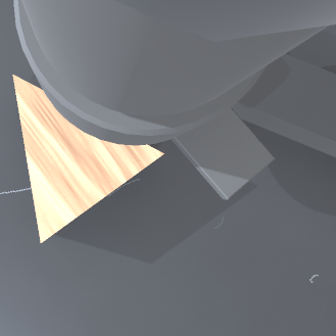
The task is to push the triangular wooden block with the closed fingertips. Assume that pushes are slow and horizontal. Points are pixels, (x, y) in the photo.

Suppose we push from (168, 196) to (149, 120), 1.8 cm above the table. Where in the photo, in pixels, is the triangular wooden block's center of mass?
(74, 158)

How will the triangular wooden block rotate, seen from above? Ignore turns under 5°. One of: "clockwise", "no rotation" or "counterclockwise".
counterclockwise
